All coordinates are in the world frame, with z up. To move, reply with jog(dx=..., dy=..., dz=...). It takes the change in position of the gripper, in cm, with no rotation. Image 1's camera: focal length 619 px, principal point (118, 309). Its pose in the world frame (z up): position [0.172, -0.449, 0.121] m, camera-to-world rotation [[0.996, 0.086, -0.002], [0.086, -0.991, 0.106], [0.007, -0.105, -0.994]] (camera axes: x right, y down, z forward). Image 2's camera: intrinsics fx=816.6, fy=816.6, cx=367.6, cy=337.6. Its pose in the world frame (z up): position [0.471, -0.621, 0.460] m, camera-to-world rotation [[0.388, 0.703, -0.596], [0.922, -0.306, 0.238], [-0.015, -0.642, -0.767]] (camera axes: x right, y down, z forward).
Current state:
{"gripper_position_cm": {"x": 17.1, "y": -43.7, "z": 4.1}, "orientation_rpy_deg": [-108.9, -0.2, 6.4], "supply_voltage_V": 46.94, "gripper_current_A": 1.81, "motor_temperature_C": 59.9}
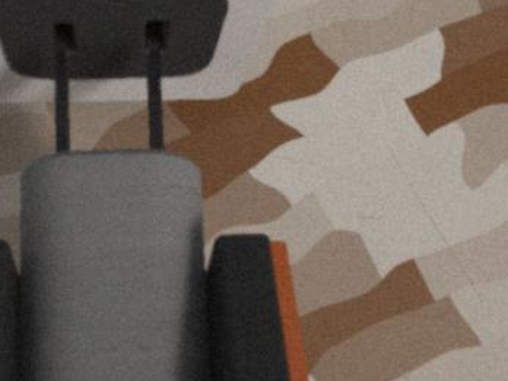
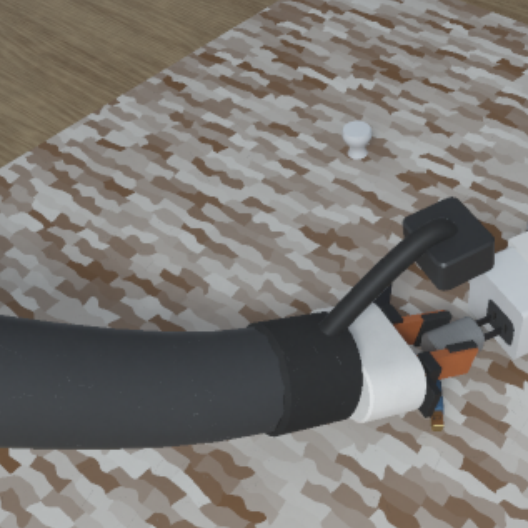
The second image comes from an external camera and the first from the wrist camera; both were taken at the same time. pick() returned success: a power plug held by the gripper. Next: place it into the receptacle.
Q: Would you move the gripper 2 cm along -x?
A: jog(dx=-2.0, dy=0.0, dz=0.0)
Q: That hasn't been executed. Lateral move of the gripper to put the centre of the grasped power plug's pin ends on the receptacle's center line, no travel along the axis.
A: jog(dx=0.0, dy=0.0, dz=0.1)
